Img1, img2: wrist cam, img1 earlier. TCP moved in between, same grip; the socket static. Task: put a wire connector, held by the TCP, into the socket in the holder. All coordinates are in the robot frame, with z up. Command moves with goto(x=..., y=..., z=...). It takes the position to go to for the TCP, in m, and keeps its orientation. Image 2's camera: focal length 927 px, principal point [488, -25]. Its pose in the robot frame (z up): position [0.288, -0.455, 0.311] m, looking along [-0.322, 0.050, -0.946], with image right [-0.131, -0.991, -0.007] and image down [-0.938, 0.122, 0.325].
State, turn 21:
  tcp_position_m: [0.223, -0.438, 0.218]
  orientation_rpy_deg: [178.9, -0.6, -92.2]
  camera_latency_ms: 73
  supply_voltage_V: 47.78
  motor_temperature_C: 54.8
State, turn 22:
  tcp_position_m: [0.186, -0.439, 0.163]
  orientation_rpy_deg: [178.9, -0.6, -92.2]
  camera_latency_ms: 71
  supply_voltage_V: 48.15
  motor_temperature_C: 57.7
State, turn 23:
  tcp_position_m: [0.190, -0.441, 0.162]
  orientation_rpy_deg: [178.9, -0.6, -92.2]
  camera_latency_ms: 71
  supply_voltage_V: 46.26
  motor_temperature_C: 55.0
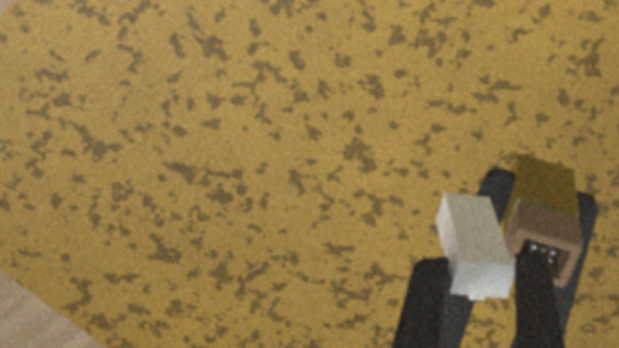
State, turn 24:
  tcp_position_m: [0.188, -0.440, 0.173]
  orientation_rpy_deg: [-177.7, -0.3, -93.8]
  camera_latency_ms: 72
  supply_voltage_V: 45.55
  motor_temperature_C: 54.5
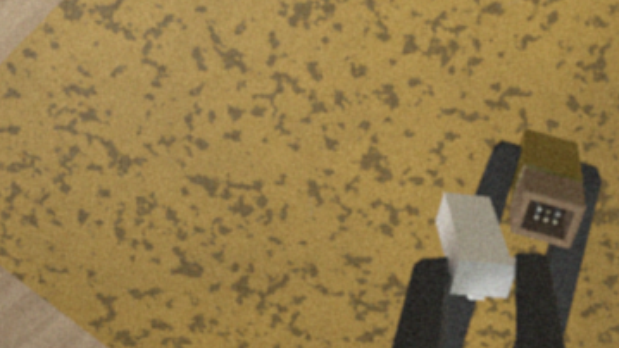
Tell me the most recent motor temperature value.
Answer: 54.5 C

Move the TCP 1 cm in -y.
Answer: goto(x=0.188, y=-0.450, z=0.173)
